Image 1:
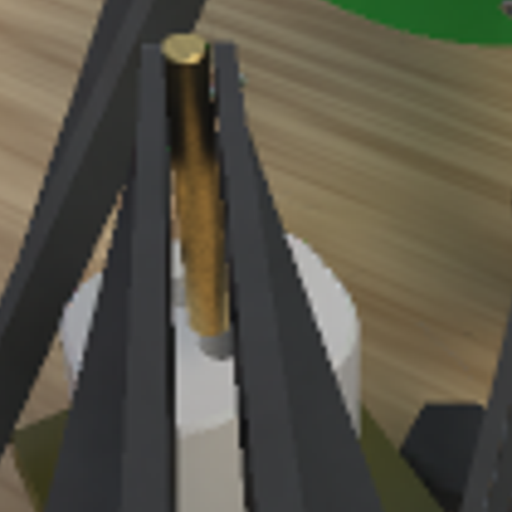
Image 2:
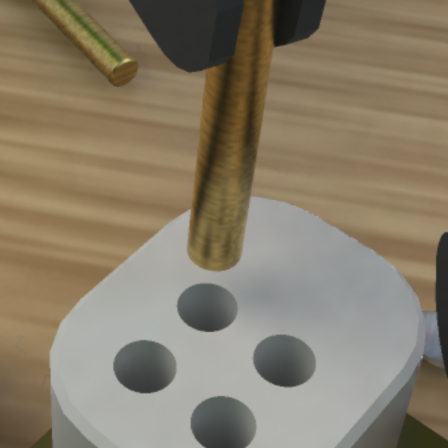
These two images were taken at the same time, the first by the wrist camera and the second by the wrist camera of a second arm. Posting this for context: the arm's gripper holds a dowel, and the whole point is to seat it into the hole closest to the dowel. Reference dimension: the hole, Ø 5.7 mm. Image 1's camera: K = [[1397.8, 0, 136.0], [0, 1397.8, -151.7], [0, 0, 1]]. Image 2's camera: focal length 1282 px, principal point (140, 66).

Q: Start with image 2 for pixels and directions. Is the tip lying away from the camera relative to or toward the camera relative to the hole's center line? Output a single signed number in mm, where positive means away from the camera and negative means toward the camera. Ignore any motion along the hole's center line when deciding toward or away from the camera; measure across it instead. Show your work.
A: Image 2: tip at (214, 251), hole at (207, 307)
Image 1: tip at (209, 321), hole at (222, 340)
Let g be the gap along the axis, d the offset away from image 2's camera, and s the offset to the right in image 2
s ≈ 0.1 mm
In image 2 it looks 5.0 mm out along the axis: 0.62 g + 0.79 d = 5.0
In image 1 it looks 2.2 mm out along the axis: 0.68 g - 0.63 d + 0.39 s = 2.2
Solving: g = 5.2 mm, d = 2.2 mm
Answer: 2.2

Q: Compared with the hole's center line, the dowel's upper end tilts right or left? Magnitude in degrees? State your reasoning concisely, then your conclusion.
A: Tip at (214, 251)
20 mm back along its center line: (235, 90)
If it were straight, that would be at (230, 90)
The difference has a component of 4.7 px right
At about 12.36 px/mm, that's 4.7 / 12.36 = 0.4 mm
Its upper end leans asin(0.4 / 20) = 1° that way, so its tip points left
Answer: right, 1°
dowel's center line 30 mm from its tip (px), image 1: (190, 113)
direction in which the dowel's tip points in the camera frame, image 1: [0.09, 0.88, 0.46]
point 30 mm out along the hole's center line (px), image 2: (231, 64)
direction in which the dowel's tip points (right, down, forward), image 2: [-0.05, 0.75, 0.66]
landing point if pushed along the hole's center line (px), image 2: (210, 288)
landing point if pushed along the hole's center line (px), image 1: (212, 353)

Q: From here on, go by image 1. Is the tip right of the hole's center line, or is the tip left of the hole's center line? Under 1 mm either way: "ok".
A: left
